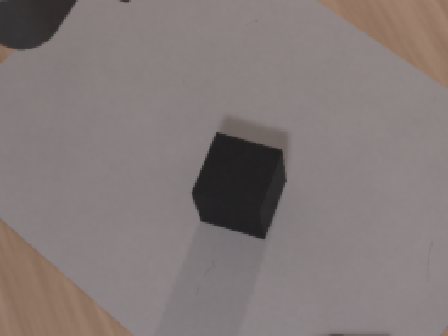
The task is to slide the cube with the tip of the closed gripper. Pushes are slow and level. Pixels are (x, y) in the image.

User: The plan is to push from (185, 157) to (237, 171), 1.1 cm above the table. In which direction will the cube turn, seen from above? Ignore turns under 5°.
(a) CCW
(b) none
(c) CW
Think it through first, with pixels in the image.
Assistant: In the image, it goes mostly right.
The center of mass is at (240, 186). Projected to the push's height, it's at (242, 192).
The push's line passes above the center of mass.
Pushing right, above the center of mass, turns it clockwise.
Answer: c
